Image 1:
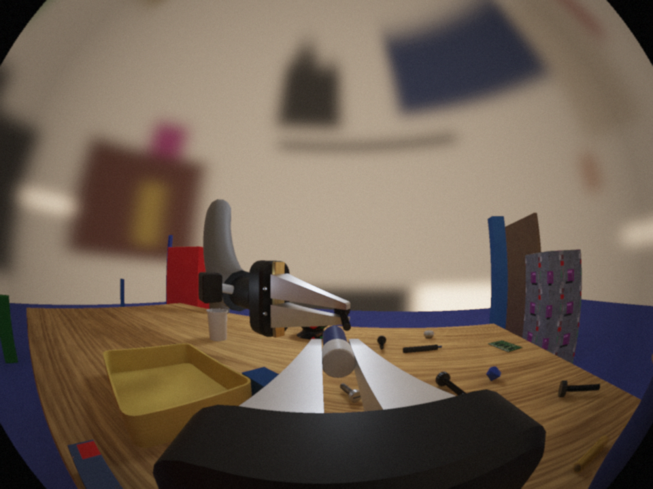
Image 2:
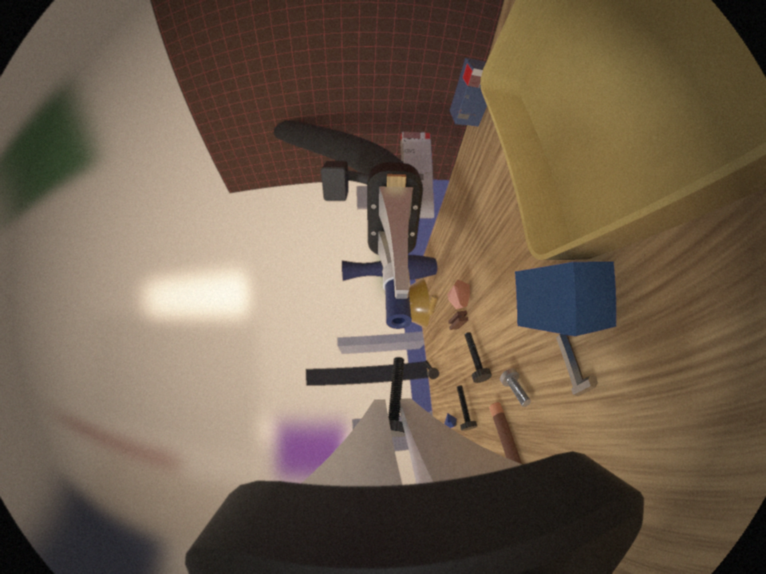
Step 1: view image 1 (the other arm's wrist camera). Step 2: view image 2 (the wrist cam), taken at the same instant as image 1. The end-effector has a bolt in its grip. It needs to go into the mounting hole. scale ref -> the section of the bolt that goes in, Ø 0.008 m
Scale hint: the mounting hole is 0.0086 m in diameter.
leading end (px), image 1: (347, 327)
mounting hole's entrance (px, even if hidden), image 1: (333, 336)
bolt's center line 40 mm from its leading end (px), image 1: (342, 312)
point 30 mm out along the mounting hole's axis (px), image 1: (332, 325)
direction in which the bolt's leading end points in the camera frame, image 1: [0.03, 0.08, -1.00]
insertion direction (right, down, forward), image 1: [0.03, -0.04, -1.00]
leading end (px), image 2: (399, 359)
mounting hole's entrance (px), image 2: (398, 322)
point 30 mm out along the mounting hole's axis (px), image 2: (401, 359)
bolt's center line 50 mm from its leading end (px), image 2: (392, 427)
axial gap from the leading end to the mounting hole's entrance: 23 mm
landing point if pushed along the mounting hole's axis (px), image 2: (397, 332)
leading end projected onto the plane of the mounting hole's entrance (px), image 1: (350, 335)
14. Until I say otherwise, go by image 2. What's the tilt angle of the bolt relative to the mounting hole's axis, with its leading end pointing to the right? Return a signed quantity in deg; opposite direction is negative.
7
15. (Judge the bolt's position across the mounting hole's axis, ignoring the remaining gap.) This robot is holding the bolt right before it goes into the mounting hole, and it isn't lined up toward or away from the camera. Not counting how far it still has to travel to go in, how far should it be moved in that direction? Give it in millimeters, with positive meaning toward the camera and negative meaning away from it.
+13 mm
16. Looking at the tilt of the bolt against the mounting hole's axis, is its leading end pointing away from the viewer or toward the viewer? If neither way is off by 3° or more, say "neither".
neither
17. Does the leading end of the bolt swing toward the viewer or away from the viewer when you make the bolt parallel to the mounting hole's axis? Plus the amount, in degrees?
toward, 1°
